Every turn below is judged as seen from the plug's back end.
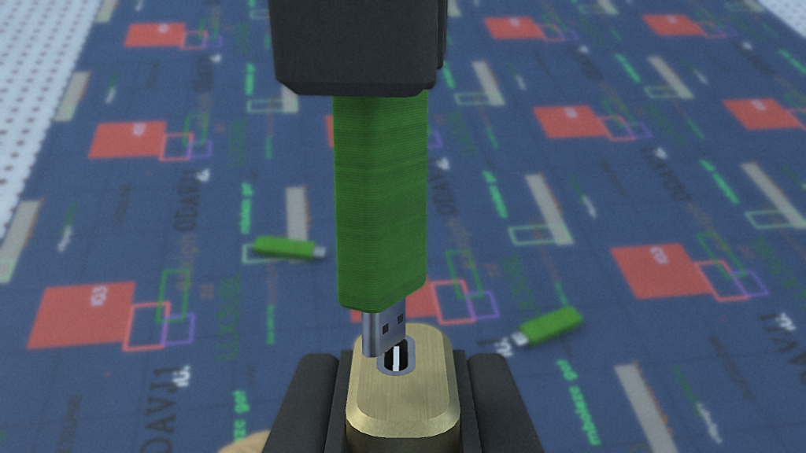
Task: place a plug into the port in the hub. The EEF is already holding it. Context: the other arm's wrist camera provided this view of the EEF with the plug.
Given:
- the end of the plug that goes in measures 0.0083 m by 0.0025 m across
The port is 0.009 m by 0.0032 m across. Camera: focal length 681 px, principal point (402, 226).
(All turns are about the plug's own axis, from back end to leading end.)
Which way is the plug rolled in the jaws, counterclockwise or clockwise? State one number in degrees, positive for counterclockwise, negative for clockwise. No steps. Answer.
-24
